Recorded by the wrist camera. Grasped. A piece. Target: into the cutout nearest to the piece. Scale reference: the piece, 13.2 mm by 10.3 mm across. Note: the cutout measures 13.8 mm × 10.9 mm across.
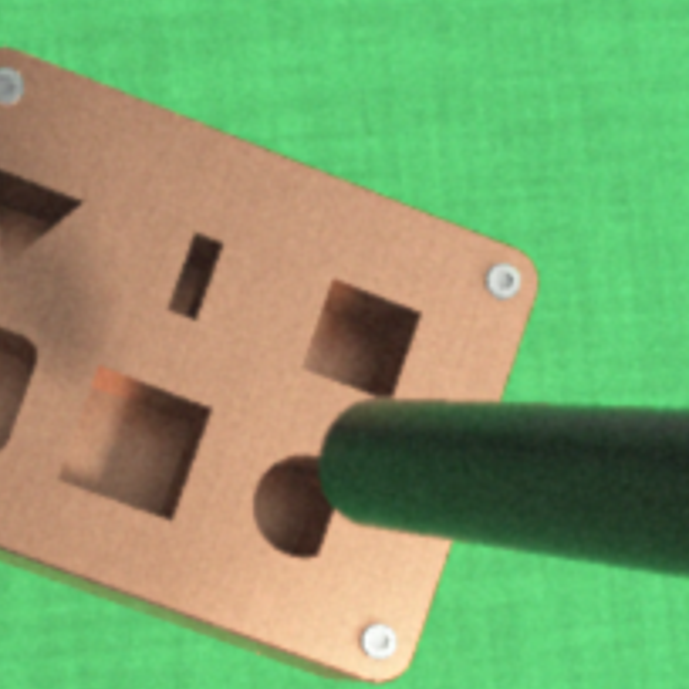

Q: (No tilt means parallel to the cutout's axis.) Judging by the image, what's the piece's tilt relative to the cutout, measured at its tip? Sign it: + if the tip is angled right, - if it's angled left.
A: -15.1°
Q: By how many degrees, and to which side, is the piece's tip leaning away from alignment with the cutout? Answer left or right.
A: 15.1 degrees, left
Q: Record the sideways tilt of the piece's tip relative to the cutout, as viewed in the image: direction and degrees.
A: Left, 15.1°
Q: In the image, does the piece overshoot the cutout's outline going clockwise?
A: No.
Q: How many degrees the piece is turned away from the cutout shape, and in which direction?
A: 20.4° counterclockwise
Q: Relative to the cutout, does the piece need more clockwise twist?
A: Yes.
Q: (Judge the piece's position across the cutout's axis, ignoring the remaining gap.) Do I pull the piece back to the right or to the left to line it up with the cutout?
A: right
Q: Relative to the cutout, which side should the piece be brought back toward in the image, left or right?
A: Right
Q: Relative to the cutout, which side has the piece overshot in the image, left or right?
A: Left
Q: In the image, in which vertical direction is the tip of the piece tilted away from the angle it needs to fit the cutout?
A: Up
